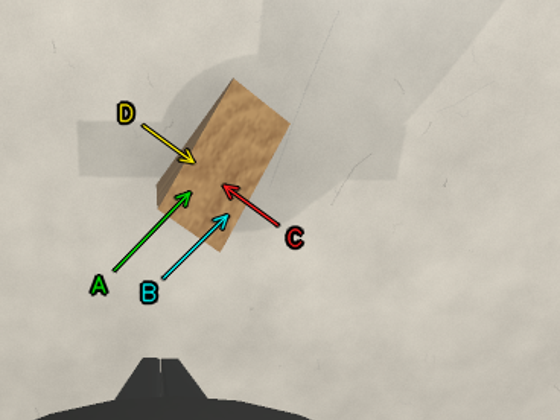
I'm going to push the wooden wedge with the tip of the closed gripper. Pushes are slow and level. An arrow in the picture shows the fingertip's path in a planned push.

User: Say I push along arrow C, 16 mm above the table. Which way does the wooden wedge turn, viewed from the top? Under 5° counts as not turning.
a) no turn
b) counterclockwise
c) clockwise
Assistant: a
